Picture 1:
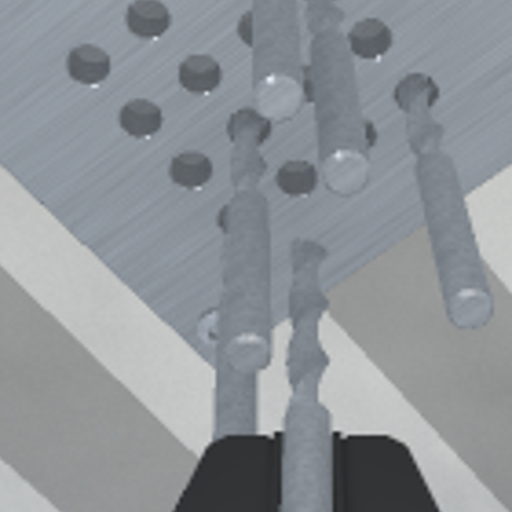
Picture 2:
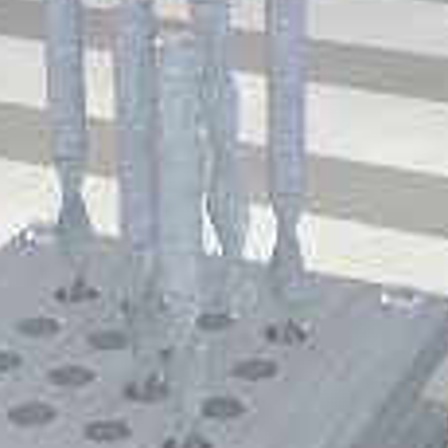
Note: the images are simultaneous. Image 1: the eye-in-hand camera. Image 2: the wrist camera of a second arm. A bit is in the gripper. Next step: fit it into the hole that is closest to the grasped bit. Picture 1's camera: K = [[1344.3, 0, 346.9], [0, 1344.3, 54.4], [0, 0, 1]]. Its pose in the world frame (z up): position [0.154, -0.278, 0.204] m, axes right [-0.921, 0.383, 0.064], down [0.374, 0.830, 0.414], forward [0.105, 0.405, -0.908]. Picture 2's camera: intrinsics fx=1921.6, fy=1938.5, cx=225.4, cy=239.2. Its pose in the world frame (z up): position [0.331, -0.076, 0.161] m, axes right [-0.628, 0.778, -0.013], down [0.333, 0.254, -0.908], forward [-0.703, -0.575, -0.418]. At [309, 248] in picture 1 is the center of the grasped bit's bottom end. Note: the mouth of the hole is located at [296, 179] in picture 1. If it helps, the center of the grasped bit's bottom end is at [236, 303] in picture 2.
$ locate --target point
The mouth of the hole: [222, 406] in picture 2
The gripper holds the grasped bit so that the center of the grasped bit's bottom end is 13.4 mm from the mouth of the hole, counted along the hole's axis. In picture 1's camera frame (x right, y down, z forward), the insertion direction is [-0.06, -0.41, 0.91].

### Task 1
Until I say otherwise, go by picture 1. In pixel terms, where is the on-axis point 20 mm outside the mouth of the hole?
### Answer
[302, 266]
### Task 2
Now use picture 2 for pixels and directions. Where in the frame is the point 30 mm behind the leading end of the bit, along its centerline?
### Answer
[212, 38]
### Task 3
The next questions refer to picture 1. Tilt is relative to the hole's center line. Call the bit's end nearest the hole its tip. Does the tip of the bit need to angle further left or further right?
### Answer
Further left
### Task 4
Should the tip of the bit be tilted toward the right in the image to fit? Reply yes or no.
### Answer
no
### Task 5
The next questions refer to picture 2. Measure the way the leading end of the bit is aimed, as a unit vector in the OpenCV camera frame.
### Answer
[0.09, 0.92, 0.37]
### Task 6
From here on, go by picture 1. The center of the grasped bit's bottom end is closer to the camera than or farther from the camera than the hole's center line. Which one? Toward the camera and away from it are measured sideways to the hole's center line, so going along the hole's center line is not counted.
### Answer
farther
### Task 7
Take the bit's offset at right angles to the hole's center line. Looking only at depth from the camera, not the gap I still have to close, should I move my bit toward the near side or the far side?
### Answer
Toward the near side.
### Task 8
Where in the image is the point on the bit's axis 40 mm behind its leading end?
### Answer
[307, 455]
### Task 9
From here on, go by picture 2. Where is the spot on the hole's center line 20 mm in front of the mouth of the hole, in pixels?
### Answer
[219, 244]
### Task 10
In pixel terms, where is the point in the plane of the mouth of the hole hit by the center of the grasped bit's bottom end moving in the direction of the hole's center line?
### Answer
[238, 410]
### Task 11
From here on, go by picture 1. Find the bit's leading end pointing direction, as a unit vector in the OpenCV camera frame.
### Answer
[-0.02, -0.34, 0.94]
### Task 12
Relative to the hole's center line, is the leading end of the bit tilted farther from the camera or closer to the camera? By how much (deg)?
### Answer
farther, 5 degrees
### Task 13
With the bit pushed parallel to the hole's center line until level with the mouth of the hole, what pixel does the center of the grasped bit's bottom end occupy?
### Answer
[305, 191]
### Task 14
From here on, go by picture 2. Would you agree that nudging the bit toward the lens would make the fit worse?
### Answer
Yes
